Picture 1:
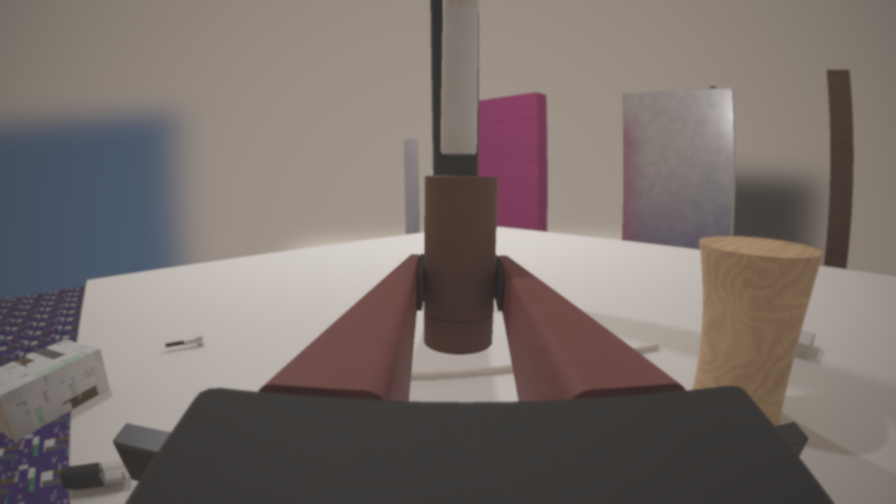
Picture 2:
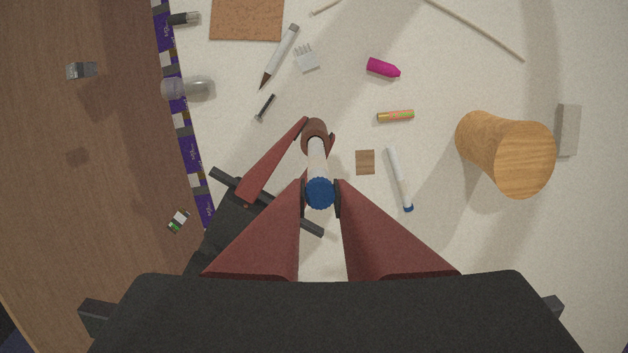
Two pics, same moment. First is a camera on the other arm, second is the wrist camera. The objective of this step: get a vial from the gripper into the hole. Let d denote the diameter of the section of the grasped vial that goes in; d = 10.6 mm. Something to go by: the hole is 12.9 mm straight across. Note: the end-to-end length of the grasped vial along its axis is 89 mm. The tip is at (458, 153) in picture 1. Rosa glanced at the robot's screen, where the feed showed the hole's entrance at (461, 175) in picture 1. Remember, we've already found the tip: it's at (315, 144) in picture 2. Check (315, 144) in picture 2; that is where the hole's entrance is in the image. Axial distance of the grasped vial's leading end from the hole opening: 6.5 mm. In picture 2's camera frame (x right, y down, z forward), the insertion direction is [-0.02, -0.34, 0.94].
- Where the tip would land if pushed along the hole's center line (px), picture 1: (458, 175)
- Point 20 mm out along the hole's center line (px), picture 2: (315, 151)
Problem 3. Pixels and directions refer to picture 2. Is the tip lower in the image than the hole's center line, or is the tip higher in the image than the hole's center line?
Higher
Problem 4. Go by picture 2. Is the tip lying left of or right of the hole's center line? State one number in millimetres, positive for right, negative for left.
0.1
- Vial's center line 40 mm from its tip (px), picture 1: (460, 24)
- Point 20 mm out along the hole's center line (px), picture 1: (462, 108)
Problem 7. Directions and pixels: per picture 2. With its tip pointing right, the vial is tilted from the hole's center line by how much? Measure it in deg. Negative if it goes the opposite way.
0.0
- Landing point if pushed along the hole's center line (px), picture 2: (315, 141)
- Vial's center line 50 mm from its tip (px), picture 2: (317, 166)
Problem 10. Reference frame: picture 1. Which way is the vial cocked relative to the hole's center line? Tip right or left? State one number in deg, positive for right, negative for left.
0.0
